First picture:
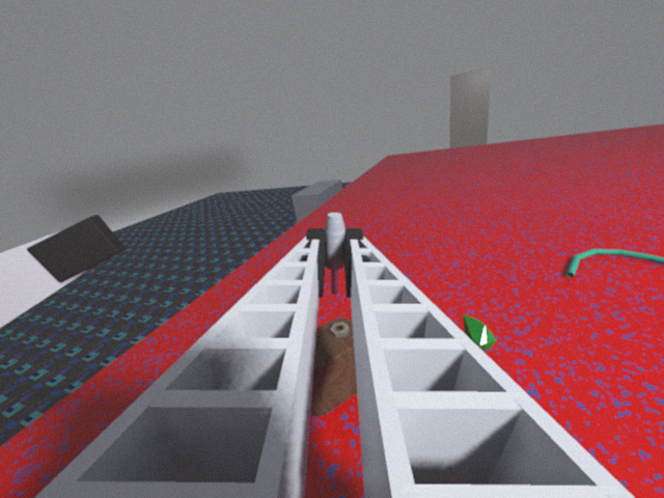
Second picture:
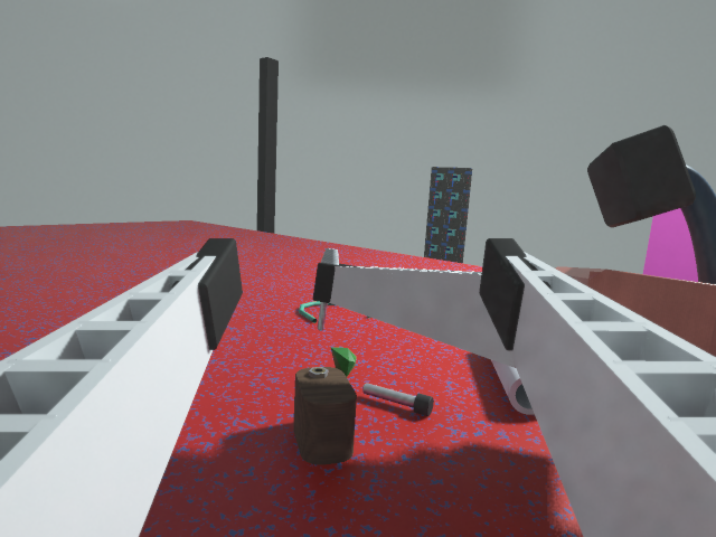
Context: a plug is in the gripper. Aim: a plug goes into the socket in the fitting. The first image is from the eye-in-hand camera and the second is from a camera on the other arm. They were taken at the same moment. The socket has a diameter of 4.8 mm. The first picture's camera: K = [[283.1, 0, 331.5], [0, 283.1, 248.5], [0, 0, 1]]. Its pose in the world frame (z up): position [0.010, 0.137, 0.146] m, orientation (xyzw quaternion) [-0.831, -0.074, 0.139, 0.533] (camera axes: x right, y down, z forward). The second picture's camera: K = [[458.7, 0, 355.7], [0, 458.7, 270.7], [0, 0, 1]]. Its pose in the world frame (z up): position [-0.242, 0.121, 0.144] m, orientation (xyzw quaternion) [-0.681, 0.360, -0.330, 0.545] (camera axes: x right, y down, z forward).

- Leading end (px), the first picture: (334, 293)
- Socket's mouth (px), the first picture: (339, 327)
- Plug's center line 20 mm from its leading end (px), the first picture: (334, 262)
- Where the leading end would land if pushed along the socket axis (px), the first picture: (340, 327)
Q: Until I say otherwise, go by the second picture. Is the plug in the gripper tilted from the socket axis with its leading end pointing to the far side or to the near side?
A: Near side
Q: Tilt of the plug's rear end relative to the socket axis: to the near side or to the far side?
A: Far side
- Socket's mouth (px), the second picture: (318, 370)
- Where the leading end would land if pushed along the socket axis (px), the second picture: (318, 369)
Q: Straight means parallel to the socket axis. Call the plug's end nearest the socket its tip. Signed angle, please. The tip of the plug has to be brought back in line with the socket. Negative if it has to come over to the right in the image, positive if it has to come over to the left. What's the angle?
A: -6°
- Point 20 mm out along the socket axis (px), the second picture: (320, 337)
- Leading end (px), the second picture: (320, 330)
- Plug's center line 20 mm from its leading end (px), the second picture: (325, 295)
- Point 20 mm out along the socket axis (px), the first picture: (334, 299)
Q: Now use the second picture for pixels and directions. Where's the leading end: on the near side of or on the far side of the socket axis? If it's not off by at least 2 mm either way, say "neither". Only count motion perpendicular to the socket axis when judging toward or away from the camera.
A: neither
